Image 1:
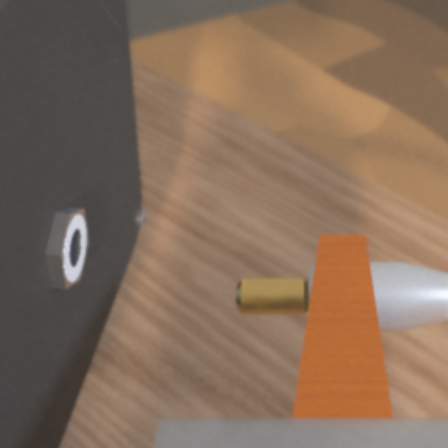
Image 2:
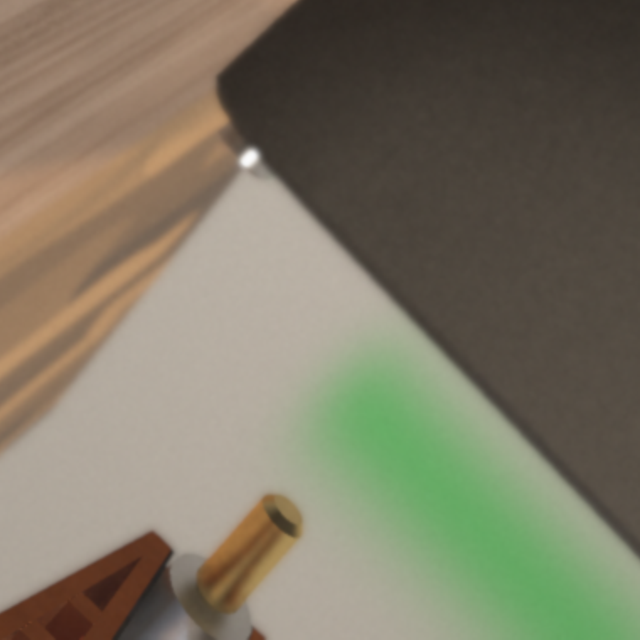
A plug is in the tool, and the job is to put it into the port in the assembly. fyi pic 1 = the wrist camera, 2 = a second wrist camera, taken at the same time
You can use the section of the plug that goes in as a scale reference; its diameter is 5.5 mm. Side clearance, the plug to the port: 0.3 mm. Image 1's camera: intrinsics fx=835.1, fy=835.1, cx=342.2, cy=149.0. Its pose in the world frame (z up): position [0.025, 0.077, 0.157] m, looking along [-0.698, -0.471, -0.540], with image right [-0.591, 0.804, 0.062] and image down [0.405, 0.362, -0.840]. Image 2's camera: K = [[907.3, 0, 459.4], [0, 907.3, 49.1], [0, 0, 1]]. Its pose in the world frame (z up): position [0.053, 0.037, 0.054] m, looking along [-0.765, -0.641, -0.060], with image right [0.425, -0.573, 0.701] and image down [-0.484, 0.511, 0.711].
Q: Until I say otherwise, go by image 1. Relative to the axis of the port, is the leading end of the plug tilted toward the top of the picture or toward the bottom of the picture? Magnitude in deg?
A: 4° down
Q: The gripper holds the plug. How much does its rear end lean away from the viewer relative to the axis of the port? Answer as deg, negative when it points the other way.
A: -1
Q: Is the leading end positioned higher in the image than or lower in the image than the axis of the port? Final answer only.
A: lower
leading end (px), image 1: [237, 296]
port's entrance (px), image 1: [75, 247]
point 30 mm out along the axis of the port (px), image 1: [271, 261]
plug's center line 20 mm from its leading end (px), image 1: [369, 296]
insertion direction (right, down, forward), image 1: [-1.00, -0.07, -0.01]
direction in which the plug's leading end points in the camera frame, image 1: [-1.00, 0.00, 0.00]
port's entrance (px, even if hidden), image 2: [497, 343]
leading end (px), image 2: [288, 508]
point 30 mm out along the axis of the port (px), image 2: [289, 557]
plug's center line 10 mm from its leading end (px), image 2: [219, 588]
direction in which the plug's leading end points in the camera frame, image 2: [0.67, -0.74, 0.07]
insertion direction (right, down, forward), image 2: [0.71, -0.69, 0.10]
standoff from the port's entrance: 25.3 mm
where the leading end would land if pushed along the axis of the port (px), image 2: [472, 322]
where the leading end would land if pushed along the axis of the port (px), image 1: [70, 285]
